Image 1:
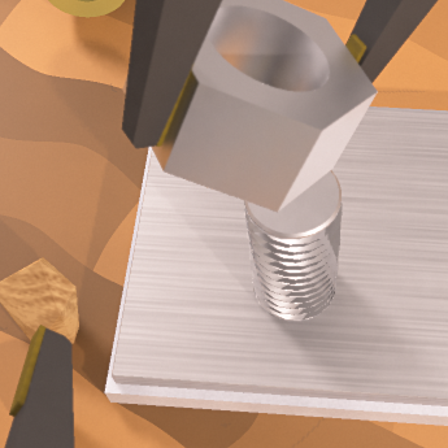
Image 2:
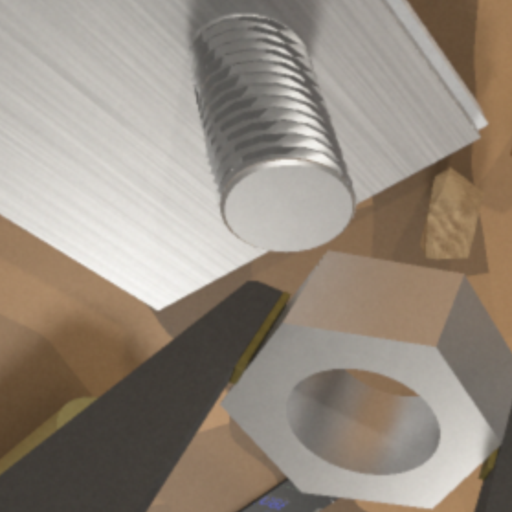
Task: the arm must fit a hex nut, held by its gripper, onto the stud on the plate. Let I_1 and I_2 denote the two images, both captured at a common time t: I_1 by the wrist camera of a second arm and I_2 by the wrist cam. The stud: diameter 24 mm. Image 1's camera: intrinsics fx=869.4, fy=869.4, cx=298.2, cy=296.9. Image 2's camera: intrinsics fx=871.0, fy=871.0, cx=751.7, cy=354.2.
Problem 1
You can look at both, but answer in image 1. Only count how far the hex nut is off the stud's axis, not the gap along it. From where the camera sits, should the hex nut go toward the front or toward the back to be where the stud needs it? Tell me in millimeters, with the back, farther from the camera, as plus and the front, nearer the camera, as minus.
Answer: +5.2 mm
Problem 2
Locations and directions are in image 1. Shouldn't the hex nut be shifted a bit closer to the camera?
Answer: No
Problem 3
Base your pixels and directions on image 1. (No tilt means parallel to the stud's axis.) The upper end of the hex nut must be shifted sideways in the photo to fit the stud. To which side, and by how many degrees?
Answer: Left, 25°
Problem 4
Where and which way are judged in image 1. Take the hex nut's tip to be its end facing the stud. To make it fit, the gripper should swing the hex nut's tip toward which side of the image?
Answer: Right
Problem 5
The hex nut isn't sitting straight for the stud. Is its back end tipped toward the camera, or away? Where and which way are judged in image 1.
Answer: Away
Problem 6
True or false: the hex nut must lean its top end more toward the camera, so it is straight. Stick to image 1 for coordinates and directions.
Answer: True
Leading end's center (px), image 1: [230, 131]
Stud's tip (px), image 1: [292, 193]
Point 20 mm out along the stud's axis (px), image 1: [291, 143]
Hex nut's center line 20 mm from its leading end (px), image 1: [268, 49]
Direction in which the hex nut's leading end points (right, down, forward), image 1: [-0.40, 0.63, 0.67]
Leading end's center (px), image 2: [398, 347]
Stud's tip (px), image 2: [290, 210]
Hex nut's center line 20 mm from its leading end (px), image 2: [365, 423]
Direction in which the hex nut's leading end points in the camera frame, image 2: [-0.04, -0.63, 0.77]
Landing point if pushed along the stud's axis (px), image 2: [359, 226]
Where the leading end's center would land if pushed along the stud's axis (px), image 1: [241, 216]
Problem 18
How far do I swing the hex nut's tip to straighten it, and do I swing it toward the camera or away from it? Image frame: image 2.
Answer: 14°, toward the camera
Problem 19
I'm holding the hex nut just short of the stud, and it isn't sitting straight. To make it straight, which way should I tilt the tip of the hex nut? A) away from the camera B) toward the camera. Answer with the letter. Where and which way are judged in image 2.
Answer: B
